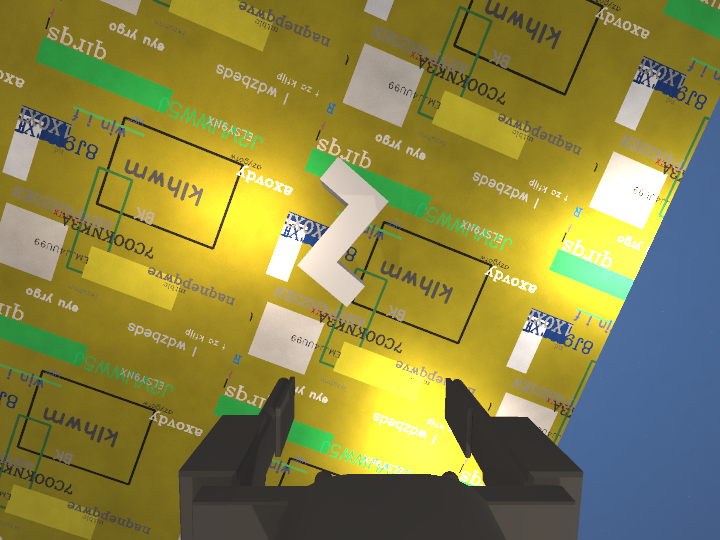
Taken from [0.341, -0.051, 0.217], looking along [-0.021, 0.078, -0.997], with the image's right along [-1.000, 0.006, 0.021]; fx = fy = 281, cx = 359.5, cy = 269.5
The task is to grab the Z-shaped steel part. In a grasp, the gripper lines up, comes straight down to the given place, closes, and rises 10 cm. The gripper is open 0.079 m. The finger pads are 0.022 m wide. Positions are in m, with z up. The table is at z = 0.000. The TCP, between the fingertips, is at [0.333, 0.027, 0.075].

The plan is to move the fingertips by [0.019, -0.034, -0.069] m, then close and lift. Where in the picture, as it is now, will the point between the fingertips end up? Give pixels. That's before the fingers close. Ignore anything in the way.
[339, 306]

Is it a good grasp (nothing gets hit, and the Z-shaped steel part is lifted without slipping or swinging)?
No.

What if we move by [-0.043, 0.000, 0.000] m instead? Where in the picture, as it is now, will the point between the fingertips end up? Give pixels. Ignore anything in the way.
[451, 395]

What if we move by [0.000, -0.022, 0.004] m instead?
[370, 360]

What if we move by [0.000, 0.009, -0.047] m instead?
[366, 373]

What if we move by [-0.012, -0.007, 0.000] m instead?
[392, 384]

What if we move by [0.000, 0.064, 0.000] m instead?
[370, 510]

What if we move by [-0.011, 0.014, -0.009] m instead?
[389, 411]

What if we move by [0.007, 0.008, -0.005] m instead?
[357, 407]

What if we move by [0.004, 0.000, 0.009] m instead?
[363, 406]
